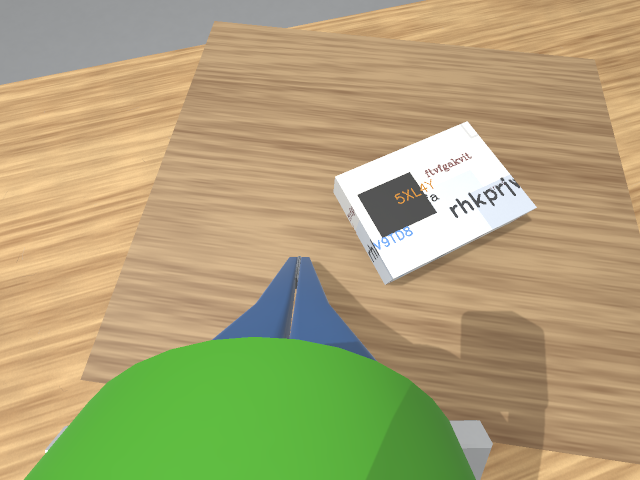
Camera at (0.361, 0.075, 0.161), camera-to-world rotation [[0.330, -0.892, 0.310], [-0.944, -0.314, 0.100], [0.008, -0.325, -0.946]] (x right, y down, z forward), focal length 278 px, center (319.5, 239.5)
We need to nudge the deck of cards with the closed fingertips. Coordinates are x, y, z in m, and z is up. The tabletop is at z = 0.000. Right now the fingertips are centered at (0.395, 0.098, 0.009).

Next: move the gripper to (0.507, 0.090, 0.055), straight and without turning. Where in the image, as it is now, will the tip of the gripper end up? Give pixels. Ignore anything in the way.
(382, 49)

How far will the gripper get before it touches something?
All the way
